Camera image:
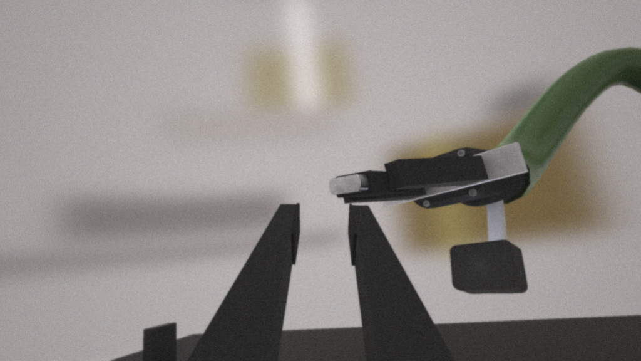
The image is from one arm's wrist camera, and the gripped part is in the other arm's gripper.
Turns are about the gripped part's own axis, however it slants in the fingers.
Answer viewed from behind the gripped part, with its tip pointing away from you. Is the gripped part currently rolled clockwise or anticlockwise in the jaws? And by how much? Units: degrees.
anticlockwise, 7.8 degrees
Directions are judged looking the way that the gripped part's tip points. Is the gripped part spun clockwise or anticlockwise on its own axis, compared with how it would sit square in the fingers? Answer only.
anticlockwise
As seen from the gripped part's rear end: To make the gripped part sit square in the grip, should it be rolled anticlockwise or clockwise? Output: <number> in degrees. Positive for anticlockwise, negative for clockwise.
-7.8
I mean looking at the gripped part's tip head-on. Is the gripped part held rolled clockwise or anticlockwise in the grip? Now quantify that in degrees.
clockwise, 7.8 degrees
